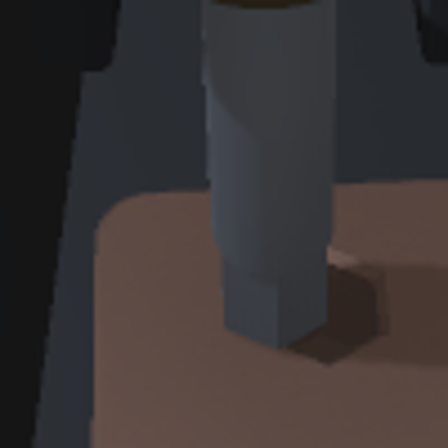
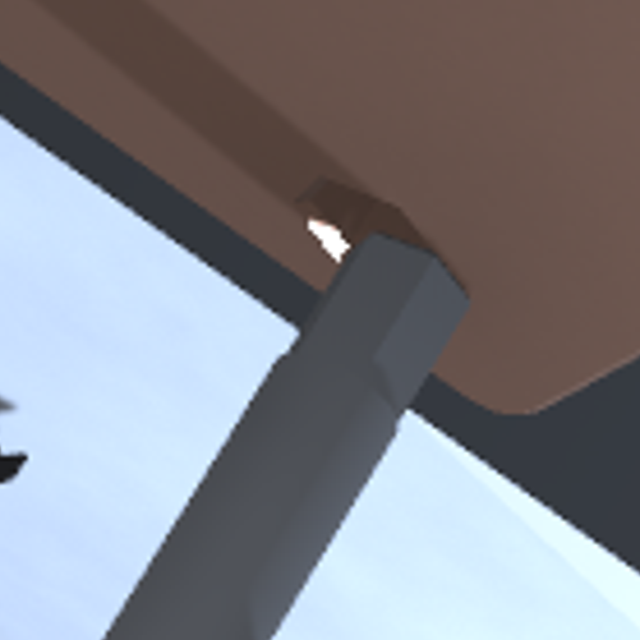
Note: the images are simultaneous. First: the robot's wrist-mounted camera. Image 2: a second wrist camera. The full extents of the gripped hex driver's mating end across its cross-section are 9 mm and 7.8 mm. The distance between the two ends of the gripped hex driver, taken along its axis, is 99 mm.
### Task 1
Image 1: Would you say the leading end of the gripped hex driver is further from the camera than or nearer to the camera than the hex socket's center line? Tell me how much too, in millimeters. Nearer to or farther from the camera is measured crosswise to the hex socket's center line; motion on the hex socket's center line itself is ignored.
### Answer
0 mm
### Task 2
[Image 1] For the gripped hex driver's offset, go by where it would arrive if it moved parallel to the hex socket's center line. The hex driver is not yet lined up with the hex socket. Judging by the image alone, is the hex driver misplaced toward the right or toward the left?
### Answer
Toward the left
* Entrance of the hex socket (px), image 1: (324,303)
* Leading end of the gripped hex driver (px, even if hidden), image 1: (274,304)
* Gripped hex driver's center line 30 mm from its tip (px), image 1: (269,46)
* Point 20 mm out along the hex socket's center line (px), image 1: (325,137)
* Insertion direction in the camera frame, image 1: [0.00, 0.75, 0.66]
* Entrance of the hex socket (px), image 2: (367,234)
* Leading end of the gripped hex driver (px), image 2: (413,271)
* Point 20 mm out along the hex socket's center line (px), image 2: (208,488)
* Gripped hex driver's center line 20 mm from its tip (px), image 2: (257,525)
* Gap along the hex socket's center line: 0 mm
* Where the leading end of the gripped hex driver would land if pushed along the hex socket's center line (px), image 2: (414,269)
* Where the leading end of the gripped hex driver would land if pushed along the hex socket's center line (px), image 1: (274,305)
